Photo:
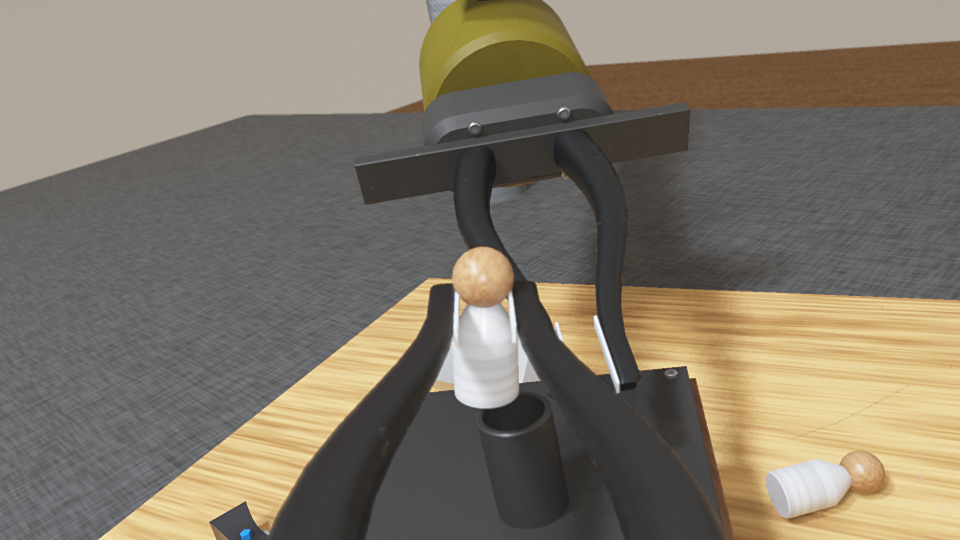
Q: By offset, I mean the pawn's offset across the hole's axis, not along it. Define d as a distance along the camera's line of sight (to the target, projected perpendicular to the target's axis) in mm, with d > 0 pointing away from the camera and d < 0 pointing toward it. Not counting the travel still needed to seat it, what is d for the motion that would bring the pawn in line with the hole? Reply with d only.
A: 1.6
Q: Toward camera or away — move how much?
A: 1.6 mm away from the camera.
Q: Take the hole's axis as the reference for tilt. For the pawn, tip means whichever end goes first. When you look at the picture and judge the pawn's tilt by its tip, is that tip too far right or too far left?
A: The tip is too far left.
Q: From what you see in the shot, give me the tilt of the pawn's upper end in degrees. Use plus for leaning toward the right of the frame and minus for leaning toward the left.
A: 9°
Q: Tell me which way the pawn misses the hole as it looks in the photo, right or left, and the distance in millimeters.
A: Left, 5.3 millimeters
